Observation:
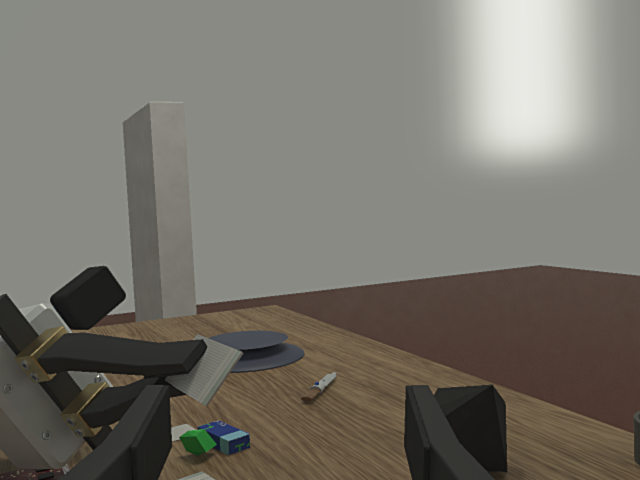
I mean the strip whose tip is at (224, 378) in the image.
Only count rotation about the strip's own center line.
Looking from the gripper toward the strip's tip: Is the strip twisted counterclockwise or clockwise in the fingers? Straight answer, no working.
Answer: Clockwise
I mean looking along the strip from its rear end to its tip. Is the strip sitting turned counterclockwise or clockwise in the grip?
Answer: Clockwise
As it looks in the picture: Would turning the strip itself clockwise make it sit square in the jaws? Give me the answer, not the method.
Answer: Yes
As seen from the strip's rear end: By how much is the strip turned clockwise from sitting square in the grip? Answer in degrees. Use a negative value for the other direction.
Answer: 17
